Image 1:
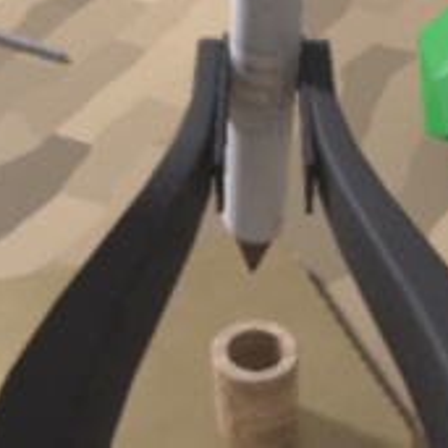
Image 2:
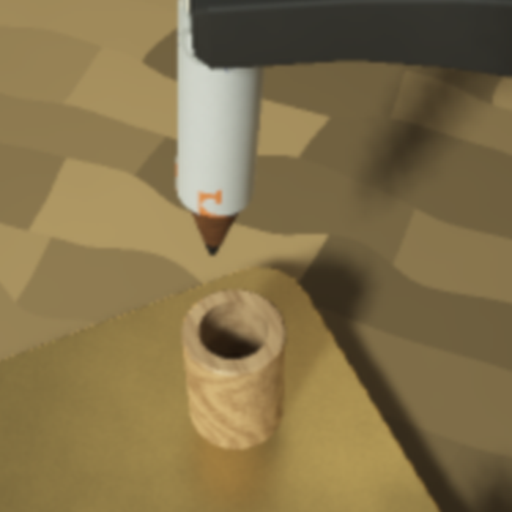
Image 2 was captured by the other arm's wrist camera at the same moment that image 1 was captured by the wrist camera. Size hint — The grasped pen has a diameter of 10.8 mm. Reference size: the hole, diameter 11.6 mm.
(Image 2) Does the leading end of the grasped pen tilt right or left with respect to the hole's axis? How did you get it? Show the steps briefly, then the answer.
Leading end at (212, 253)
30 mm back along its center line: (219, 100)
If it were straight, that would be at (203, 109)
The difference has a component of 16.8 px right
At about 7.86 px/mm, that's 16.8 / 7.86 = 2.1 mm
Its top leans asin(2.1 / 30) = 4° that way, so its leading end points left
Final answer: left

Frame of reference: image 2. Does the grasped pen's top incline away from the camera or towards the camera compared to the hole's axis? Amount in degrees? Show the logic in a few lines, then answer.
If it were straight, the grasped pen would be seen about 38° from end-on
It's seen about 41° from end-on
Its top leans 41 - 38 = 3° away from the camera, so its leading end points towards the camera
Final answer: 3 deg away

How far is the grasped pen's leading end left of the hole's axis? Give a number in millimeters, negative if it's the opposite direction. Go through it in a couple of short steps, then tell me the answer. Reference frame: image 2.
Leading end at (212, 253), hole at (233, 330)
Gap along the axis ≈ 21.0 mm
Pushed straight in, it lands at (217, 331)
Its miss has a component of 16.0 px left
Scale that way ≈ 6.12 px/mm
Offset = 16.0 / 6.12 = 2.6 mm
Final answer: +2.6
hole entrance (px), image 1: (255, 350)
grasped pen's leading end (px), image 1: (252, 270)
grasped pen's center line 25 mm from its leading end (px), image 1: (257, 177)
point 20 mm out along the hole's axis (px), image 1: (253, 283)
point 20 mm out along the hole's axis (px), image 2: (230, 255)
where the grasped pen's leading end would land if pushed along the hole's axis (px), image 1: (254, 340)

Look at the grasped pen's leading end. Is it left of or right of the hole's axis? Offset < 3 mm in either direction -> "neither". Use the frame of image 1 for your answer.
neither

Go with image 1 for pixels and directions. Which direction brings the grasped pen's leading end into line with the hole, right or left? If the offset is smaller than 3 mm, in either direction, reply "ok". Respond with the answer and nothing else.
ok

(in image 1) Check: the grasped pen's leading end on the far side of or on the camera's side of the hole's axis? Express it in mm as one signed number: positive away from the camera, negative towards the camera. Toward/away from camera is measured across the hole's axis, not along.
+2.6

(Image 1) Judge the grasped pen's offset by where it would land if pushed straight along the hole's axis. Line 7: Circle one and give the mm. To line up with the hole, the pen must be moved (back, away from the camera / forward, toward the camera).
Forward, toward the camera, 2.6 mm
